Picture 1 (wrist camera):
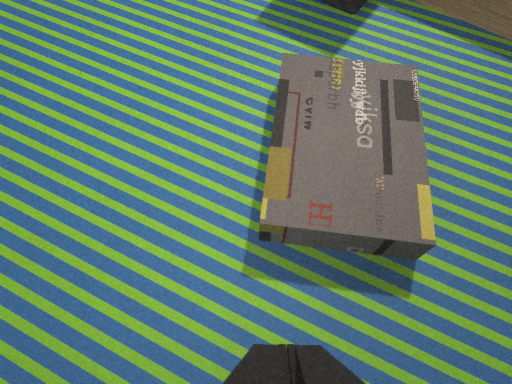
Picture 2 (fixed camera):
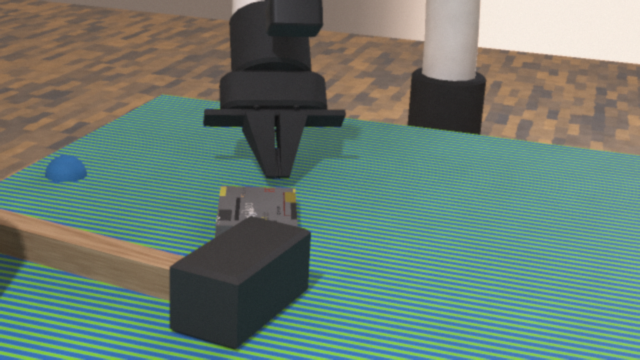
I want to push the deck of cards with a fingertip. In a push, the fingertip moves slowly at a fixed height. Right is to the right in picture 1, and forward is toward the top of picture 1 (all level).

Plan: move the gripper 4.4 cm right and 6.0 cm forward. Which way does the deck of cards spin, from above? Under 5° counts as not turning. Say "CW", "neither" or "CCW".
CCW

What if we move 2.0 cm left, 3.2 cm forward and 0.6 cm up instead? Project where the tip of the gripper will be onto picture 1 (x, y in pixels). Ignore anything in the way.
(223, 244)

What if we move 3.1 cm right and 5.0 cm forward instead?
(366, 204)

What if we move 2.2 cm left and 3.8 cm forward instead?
(220, 234)
